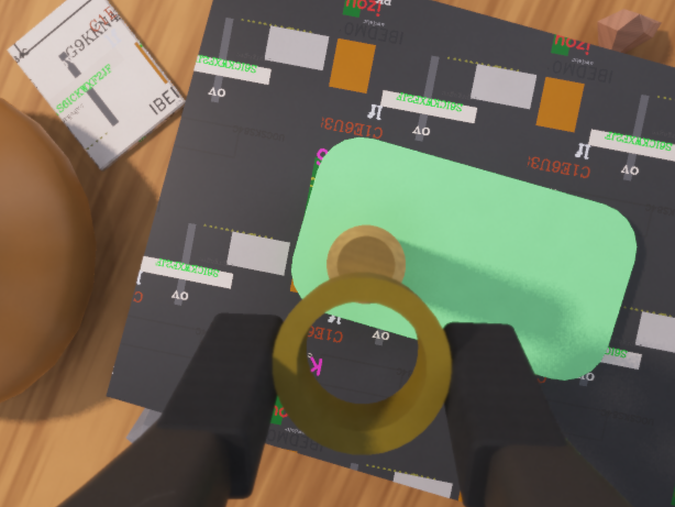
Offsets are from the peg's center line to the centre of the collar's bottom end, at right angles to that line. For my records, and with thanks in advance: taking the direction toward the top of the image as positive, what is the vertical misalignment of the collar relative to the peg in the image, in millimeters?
-12.9 mm

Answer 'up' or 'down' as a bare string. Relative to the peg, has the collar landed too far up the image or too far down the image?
down

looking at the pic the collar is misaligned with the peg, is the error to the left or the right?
to the left

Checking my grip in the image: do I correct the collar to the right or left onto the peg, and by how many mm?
Right, 0.6 mm
